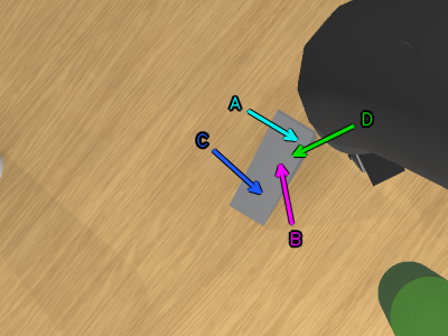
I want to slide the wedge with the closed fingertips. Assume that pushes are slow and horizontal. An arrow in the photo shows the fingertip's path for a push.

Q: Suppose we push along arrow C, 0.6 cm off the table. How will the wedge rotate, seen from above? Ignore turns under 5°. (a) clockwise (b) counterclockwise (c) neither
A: b
